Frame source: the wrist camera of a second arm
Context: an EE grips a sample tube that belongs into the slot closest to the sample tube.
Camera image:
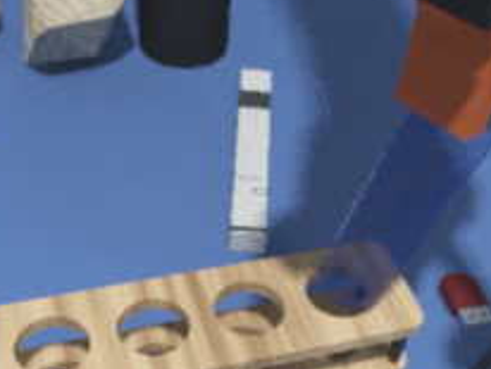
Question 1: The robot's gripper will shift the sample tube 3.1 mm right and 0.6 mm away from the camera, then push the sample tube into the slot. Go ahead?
No. That move goes the wrong way. Tilt the sample tube's rear end 11.6° left and 5.4° away from the camera, pivoting on its tip. Move the sample tube 3.1 mm left and 0.6 mm away from the camera. Then push it straight in.
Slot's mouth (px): [339, 290]
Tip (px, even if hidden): [350, 282]
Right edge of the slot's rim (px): [373, 299]
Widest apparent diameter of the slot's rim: 70 px
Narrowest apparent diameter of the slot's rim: 51 px
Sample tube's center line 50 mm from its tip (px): [407, 193]
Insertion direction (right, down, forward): [-0.06, 0.61, 0.79]
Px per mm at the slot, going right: 2.7
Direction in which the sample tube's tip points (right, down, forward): [-0.22, 0.48, 0.85]
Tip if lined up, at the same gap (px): [342, 279]
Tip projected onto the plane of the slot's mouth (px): [347, 293]
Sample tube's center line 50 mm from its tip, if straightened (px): [378, 174]
